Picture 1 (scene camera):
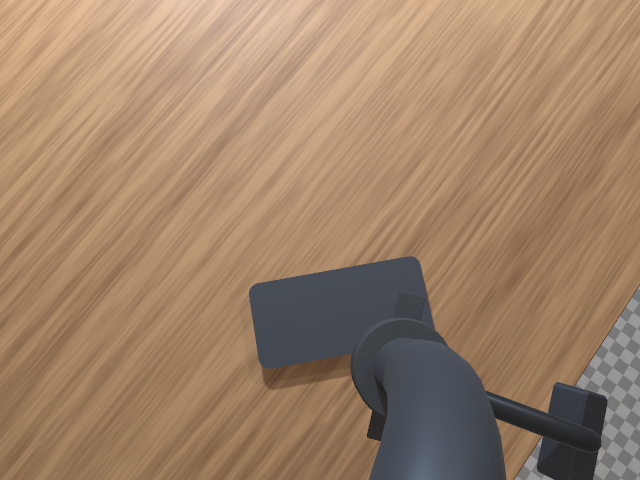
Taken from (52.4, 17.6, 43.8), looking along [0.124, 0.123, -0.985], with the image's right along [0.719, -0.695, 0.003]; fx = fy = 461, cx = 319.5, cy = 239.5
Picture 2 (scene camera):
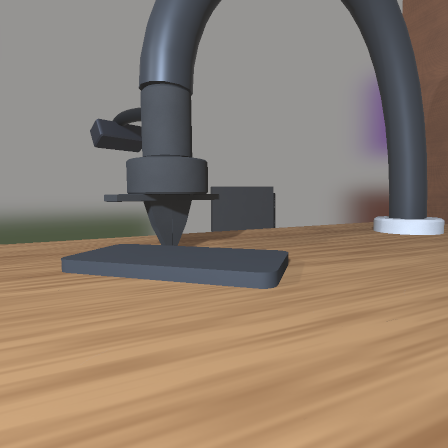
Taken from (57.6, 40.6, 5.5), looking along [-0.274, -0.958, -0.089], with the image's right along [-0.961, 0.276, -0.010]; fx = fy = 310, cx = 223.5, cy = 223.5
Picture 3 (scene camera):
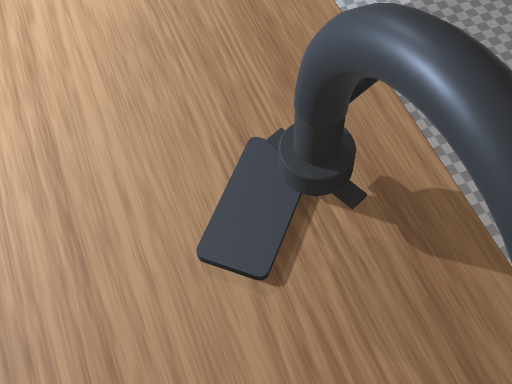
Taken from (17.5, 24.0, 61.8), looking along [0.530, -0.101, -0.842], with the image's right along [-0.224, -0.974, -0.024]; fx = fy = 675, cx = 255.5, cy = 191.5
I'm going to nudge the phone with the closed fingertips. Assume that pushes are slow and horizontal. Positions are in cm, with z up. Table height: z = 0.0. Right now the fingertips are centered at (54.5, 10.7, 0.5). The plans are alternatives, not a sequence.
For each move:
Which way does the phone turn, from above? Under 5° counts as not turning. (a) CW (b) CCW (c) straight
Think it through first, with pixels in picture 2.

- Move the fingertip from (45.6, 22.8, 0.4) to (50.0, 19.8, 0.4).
Center of mass: (178, 260)
Path: (322, 270) to (246, 266)
The line of the push goes through the center of mass.
That leaves almost no lever to turn it.
Answer: c

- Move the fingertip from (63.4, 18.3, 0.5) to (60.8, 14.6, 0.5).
Center of mass: (178, 260)
Path: (46, 273) to (95, 259)
Looking along the push, its line passes 6.3 cm left of the center of mass.
Pushing on the left turns it clockwise.
Answer: a

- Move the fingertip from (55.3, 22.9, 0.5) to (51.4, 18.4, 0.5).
Center of mass: (178, 260)
Path: (179, 281) to (222, 261)
Looking along the push, its line passes 3.4 cm right of the center of mass.
Pushing on the right turns it counterclockwise.
Answer: b
